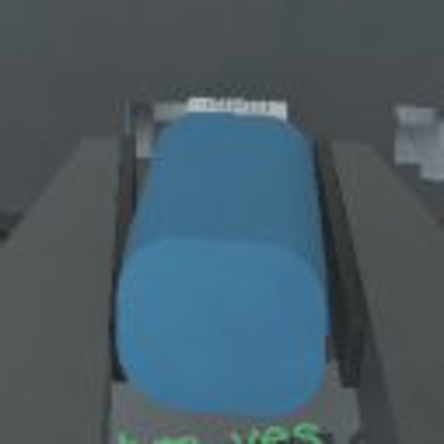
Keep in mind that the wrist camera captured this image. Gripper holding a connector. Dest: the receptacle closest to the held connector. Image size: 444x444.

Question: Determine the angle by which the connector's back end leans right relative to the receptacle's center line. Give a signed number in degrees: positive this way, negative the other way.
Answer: -5
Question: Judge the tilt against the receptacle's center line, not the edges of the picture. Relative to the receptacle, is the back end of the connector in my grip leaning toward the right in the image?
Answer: No
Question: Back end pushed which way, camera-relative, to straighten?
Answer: Away from the camera.
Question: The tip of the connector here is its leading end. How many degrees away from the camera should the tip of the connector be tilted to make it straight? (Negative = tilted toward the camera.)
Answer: -6°
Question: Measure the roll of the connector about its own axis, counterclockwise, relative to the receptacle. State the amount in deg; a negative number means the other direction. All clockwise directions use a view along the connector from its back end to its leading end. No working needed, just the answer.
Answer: 0
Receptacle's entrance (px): (174, 131)
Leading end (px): (237, 126)
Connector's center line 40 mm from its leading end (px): (222, 301)
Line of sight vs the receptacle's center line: 26°
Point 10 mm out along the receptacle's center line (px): (175, 171)
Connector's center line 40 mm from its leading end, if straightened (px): (272, 348)
